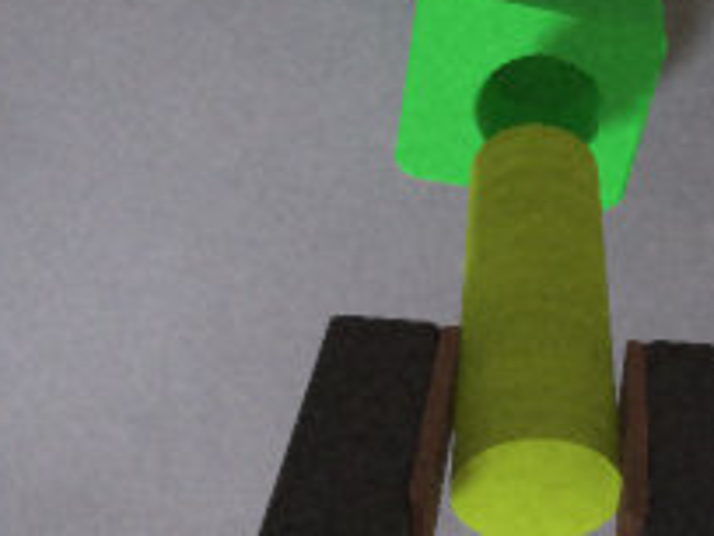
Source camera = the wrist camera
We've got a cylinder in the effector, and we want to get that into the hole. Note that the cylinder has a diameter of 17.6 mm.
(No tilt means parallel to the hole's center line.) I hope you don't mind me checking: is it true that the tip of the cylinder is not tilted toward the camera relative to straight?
No
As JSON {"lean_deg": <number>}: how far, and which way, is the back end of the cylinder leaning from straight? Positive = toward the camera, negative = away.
{"lean_deg": -3}
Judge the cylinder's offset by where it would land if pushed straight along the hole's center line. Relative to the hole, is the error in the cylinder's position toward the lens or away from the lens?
Away from the lens
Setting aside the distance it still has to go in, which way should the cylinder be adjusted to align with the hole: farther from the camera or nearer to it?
Nearer
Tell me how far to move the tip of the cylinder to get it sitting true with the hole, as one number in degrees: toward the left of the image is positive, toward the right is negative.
-3°
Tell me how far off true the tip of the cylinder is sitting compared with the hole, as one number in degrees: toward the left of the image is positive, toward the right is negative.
3°
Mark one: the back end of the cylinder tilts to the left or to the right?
right
